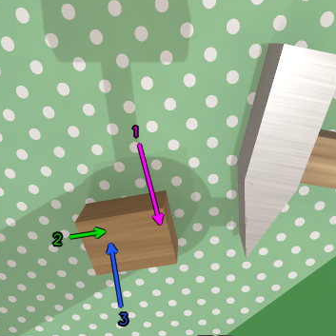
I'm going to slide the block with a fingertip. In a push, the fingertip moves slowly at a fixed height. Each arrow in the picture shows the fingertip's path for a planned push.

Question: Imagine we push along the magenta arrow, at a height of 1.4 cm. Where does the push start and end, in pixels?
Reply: From (139, 144) to (159, 223)

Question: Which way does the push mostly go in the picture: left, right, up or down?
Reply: down

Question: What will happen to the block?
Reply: It slides, and turns clockwise by about 30° (seen from above).
